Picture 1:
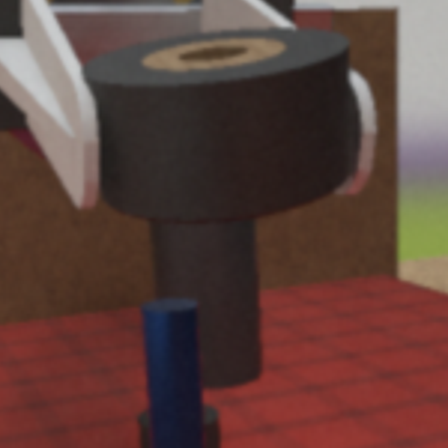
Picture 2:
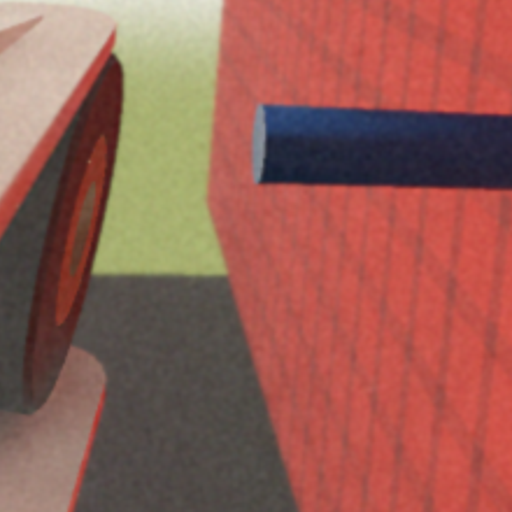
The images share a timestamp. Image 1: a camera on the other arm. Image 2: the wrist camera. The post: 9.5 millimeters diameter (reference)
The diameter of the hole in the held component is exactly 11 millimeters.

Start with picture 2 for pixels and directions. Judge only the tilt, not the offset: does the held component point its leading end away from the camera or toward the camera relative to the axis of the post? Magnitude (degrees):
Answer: 8° toward
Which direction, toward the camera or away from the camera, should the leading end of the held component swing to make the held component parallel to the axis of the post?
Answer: away
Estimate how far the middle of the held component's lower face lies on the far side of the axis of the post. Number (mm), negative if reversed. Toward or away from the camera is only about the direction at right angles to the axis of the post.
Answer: 3.3
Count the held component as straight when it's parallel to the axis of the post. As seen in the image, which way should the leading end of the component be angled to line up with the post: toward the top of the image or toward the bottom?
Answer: top
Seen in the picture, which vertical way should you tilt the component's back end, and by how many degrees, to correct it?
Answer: Down, 9°
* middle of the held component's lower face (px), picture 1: x=225, y=181
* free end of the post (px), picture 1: x=169, y=304
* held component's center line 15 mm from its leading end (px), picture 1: x=216, y=87
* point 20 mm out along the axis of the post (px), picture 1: x=161, y=182
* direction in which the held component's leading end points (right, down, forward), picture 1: [0.11, 0.88, 0.46]
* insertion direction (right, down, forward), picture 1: [0.06, 0.96, 0.27]
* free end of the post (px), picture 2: x=258, y=143
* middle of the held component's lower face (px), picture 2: x=83, y=228
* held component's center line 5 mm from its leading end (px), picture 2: x=39, y=220
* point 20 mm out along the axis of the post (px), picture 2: x=82, y=137
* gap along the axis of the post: 19.3 mm
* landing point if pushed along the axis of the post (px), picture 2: x=250, y=231
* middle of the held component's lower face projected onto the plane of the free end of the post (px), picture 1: x=230, y=297
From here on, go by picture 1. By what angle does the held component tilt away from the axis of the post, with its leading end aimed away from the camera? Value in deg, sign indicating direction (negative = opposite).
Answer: 12
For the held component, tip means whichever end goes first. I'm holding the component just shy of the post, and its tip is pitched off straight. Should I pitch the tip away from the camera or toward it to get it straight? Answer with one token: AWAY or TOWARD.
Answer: TOWARD
